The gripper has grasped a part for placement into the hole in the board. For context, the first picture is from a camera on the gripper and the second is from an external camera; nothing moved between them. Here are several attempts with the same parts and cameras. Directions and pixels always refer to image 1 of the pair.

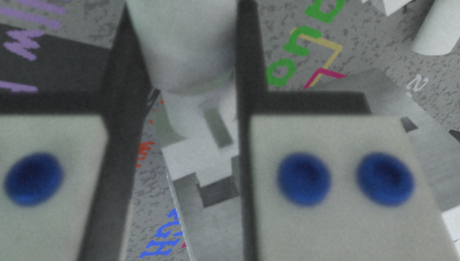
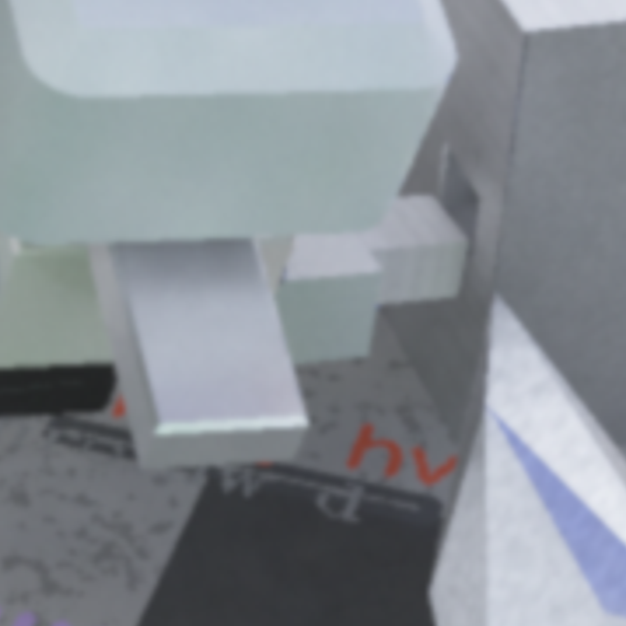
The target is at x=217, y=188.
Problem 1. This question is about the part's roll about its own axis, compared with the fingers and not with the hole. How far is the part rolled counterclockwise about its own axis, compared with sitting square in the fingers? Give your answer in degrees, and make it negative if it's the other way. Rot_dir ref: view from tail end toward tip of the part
22
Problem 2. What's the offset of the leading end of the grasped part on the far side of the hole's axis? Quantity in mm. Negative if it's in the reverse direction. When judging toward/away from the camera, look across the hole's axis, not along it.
5.0
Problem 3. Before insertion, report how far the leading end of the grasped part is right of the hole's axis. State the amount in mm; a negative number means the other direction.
-1.2
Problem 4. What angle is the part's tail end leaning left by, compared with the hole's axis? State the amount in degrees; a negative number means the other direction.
3

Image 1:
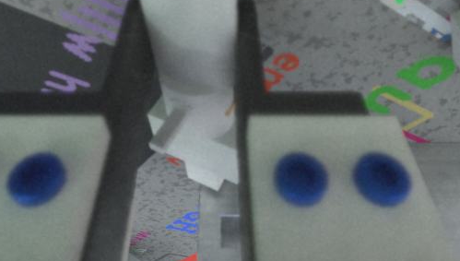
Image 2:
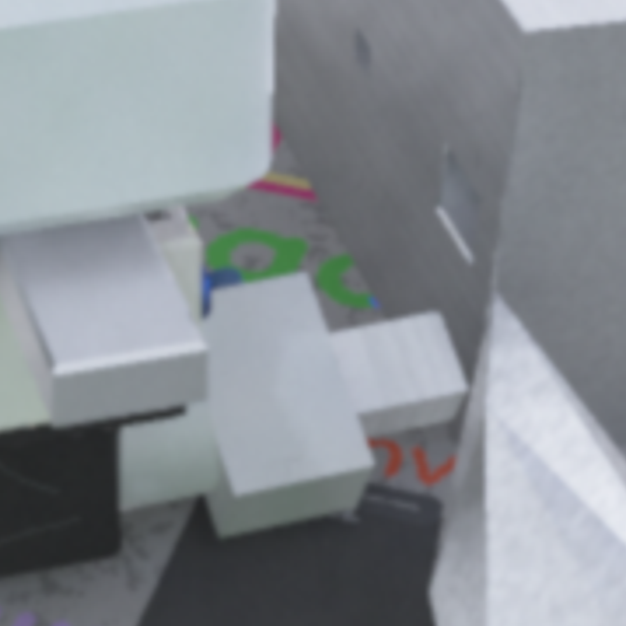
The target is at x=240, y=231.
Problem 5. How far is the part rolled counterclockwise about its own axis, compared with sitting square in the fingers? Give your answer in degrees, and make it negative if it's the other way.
-27
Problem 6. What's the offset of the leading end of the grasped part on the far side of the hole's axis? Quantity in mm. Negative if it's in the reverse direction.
13.5
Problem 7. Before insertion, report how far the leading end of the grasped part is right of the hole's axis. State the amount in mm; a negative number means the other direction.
-9.0
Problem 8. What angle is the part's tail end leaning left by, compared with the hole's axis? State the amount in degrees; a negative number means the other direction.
3
